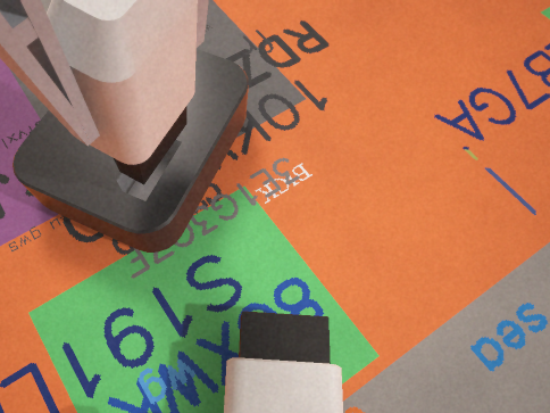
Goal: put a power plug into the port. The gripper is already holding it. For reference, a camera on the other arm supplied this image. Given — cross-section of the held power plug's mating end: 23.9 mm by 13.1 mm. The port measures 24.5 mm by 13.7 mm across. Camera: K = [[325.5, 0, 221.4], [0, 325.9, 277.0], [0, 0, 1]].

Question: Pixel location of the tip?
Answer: [146, 143]

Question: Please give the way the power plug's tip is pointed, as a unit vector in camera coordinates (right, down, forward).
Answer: [-0.10, 0.25, 0.96]

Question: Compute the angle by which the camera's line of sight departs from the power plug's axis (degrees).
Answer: 37°

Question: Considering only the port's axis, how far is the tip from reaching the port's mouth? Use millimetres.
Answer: 10.5 mm

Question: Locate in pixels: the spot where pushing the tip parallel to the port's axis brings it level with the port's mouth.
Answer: [153, 166]

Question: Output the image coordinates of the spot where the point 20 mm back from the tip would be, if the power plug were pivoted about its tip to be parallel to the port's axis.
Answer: [127, 83]

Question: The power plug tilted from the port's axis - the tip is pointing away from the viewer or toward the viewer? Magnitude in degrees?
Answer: away, 5°

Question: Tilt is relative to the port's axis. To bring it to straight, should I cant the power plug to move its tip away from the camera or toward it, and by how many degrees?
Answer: Tip toward the camera, 5°

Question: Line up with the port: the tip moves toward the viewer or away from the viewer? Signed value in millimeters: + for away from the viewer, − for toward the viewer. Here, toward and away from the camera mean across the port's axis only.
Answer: 2.0

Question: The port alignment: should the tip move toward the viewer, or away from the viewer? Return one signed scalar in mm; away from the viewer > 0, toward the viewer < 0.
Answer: 2.0

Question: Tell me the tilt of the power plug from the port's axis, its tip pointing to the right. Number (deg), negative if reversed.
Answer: -5

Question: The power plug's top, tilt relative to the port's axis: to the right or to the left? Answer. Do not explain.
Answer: right
